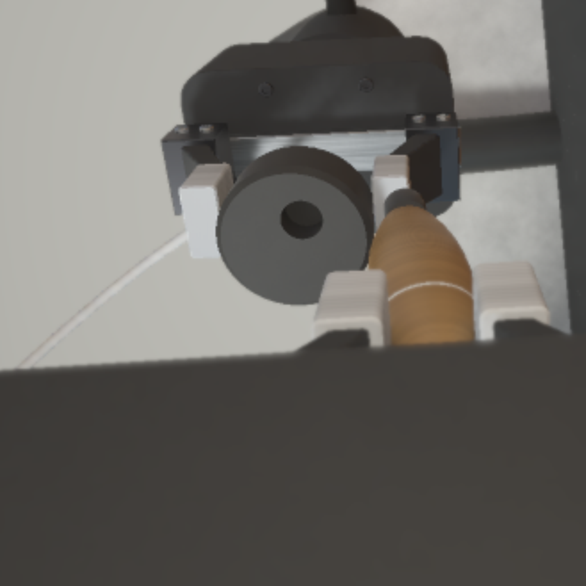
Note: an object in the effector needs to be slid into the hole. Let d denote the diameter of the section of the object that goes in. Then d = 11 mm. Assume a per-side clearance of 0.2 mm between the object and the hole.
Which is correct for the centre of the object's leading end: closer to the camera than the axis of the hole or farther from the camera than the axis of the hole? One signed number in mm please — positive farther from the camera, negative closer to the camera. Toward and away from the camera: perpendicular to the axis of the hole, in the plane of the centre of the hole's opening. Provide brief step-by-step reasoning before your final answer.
Leading end at (404,207), hole at (301,220)
Gap along the axis ≈ 1.3 mm
Pushed straight in, it lands at (404,205)
Its miss has a component of 33.4 px closer to the camera
Scale that way ≈ 3.43 px/mm
Offset = 33.4 / 3.43 = 9.7 mm
Answer: -9.7
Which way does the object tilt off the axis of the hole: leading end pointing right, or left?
Left
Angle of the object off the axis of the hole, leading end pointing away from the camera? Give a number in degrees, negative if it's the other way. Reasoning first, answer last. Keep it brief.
Leading end at (404,207)
50 mm back along its center line: (422,285)
If it were straight, that would be at (400,309)
The difference has a component of 26.0 px closer to the camera
At about 4.41 px/mm, that's 26.0 / 4.41 = 5.9 mm
Its tail end leans asin(5.9 / 50) = 7° that way, so its leading end points farther from the camera
Answer: 7
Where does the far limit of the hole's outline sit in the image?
(298,238)
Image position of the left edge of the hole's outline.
(280,216)
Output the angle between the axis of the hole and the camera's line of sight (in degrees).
26°
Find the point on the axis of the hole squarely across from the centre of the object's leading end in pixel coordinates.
(300,222)
